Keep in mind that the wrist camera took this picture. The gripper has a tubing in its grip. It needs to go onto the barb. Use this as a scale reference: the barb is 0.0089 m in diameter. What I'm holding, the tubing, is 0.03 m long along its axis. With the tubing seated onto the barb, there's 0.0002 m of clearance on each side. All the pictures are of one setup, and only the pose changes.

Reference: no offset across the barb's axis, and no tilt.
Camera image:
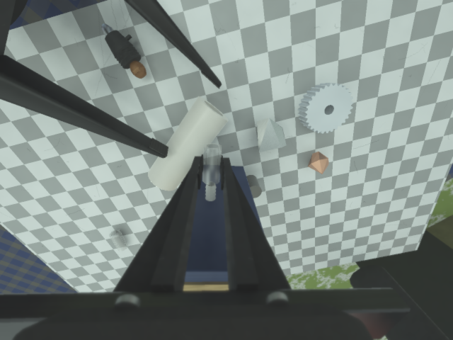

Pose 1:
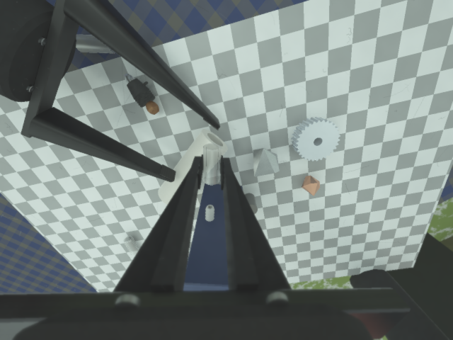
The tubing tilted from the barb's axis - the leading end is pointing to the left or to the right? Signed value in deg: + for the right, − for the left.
0
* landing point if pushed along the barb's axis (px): x=209, y=214

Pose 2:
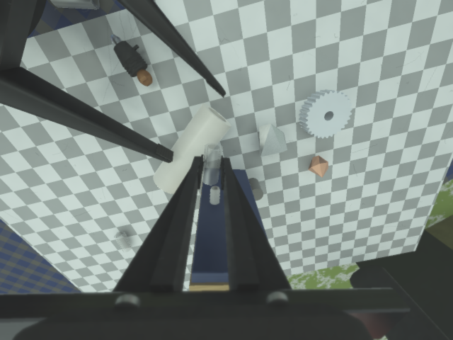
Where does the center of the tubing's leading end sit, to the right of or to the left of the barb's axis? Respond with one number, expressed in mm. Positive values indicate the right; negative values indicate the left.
-5
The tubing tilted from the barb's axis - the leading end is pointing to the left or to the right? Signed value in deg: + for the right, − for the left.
-5
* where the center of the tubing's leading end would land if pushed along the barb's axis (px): x=209, y=189

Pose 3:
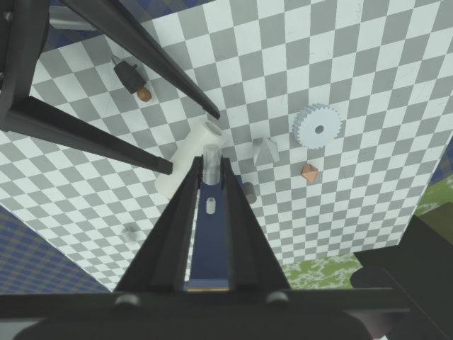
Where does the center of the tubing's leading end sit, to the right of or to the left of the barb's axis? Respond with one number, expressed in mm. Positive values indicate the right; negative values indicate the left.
-1
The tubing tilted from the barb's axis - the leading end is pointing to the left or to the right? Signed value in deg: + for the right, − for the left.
0
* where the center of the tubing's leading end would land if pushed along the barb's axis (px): x=210, y=205

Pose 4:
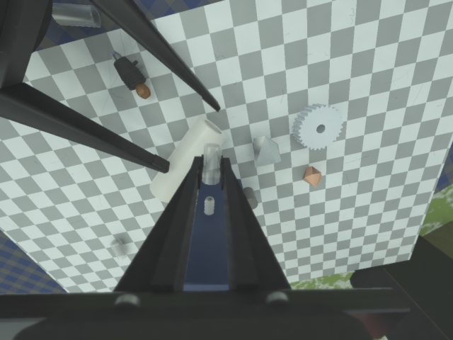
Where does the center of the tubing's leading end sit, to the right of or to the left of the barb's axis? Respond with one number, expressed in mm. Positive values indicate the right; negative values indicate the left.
0
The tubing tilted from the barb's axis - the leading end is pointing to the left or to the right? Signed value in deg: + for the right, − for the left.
-1
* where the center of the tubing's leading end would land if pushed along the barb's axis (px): x=209, y=201

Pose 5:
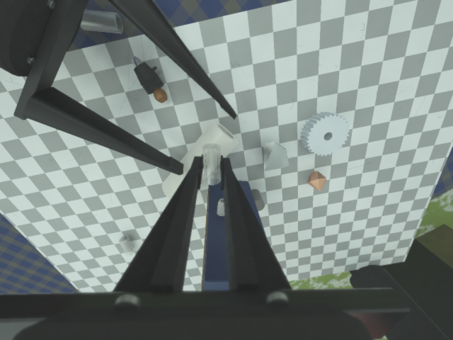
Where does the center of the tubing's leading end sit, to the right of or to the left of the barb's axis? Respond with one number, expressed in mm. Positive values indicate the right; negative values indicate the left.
-11
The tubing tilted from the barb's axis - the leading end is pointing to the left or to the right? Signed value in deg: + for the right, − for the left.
6
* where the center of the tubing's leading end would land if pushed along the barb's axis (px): x=210, y=204

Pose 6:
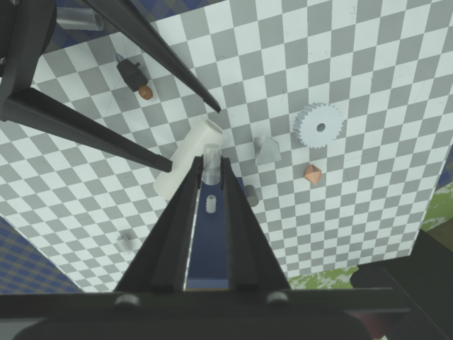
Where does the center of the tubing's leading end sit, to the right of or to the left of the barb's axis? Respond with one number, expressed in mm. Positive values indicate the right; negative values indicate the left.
-1
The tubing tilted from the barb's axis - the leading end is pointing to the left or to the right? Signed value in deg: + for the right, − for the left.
0
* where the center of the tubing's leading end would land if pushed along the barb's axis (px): x=210, y=202

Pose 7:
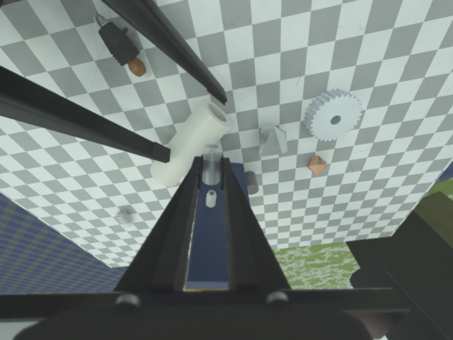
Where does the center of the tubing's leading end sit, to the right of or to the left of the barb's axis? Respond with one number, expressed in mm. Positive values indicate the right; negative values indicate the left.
-2
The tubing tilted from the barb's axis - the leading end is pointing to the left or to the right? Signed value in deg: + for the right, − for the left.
3
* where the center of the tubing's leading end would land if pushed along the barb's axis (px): x=209, y=193
